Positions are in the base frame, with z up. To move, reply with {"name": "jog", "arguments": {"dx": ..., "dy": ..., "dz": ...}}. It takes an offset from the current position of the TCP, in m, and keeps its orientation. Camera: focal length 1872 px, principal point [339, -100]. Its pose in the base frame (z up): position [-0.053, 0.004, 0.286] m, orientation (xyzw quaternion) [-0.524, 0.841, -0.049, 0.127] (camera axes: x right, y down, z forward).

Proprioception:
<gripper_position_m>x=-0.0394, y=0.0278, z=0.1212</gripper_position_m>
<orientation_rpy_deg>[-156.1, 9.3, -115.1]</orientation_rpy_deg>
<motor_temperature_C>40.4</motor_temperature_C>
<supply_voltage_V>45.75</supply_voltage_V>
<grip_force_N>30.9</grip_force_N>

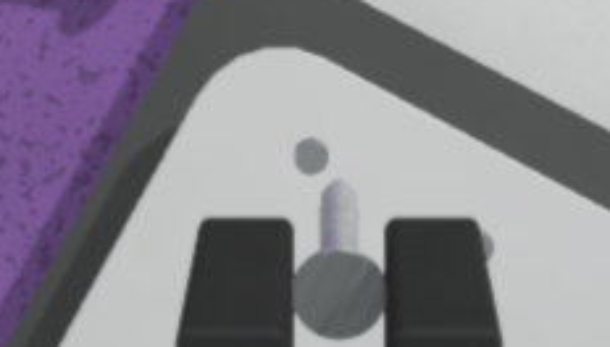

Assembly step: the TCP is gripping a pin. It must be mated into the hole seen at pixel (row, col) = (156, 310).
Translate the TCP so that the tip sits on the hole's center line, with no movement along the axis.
{"name": "jog", "arguments": {"dx": 0.0090, "dy": 0.0063, "dz": 0.0000}}
